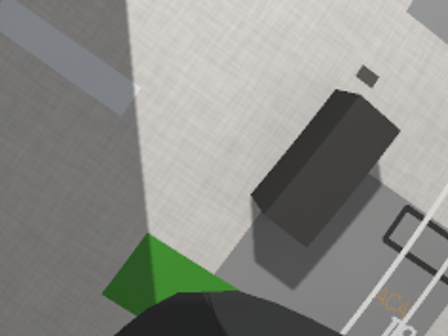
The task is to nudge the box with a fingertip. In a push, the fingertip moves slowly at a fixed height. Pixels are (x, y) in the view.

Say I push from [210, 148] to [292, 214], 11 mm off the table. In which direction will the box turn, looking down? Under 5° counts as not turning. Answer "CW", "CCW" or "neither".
CCW
